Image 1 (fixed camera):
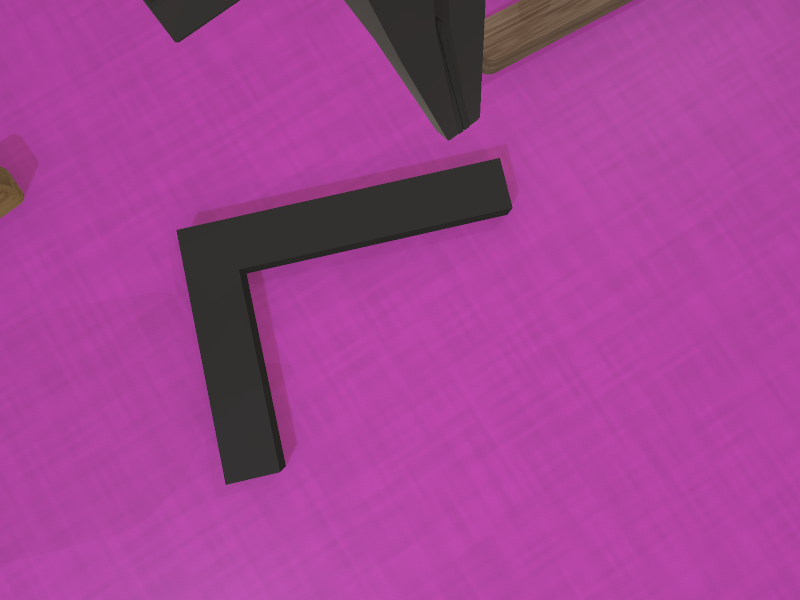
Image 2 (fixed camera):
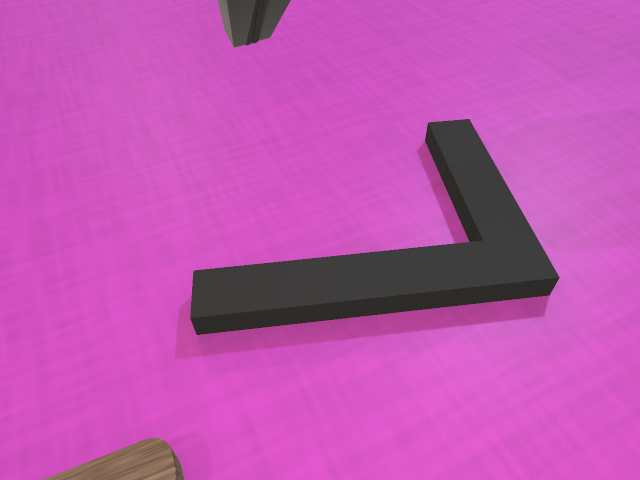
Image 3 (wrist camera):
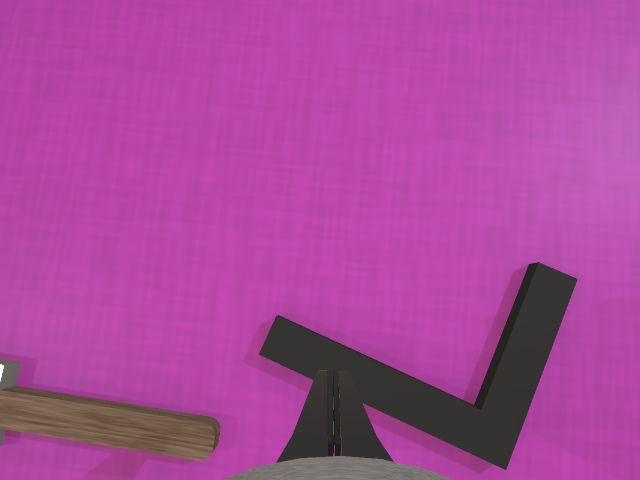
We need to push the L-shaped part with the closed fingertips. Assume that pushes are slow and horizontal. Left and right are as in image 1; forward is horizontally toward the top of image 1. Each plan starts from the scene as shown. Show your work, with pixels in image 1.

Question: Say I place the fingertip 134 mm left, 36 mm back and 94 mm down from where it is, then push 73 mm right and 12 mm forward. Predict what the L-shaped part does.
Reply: Center of mass: [305, 278]
Path: [104, 308] to [285, 279]
Looking along the push, its line passes 1 mm left of the center of mass.
That leaves almost no lever to turn it.
Answer: It slides along with almost no turn.

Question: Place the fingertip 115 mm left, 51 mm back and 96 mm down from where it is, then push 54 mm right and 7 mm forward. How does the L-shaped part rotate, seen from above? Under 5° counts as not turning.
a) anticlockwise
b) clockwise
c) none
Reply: Center of mass: [305, 278]
Path: [150, 344] to [284, 327]
Looking along the push, its line passes 19 mm right of the center of mass.
Pushing on the right turns it counterclockwise.
Answer: a

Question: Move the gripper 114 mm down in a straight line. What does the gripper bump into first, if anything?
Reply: Path of the gripper's tip: [458, 126] to [431, 230]
Height above the table: 100 mm to -13 mm
After 88 mm, a finger hits the L-shaped part at [431, 214].
Answer: The L-shaped part

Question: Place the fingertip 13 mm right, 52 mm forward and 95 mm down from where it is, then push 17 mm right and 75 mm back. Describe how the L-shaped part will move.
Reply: Center of mass: [305, 278]
Path: [464, 98] to [508, 275]
Looking along the push, its line passes 81 mm left of the center of mass.
Pushing on the left turns it clockwise.
Answer: It slides, and turns clockwise by about 25° (seen from above).

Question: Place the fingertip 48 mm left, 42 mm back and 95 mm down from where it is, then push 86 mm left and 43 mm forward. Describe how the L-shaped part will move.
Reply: Center of mass: [305, 278]
Path: [316, 322] to [109, 218]
Looking along the push, its line passes 14 mm left of the center of mass.
Pushing on the left turns it clockwise.
Answer: It slides, and turns clockwise by about 25° (seen from above).

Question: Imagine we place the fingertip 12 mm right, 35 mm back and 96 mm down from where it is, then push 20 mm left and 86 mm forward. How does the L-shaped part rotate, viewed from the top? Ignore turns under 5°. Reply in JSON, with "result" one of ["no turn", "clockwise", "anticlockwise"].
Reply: Center of mass: [305, 278]
Path: [464, 305] to [415, 103]
Looking along the push, its line passes 61 mm right of the center of mass.
Pushing on the right turns it counterclockwise.
Answer: {"result": "anticlockwise"}

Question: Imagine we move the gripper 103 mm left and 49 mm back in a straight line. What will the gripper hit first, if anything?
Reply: Path of the gripper's tip: [458, 126] to [21, 327]
Height above the table: 100 mm to 100 mm
Nothing is in the way.
Answer: Nothing

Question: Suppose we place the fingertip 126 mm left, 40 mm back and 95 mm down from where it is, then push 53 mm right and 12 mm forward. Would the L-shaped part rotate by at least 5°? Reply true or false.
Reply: Center of mass: [305, 278]
Path: [122, 318] to [254, 288]
Looking along the push, its line passes 1 mm left of the center of mass.
That leaves almost no lever to turn it.
Answer: false
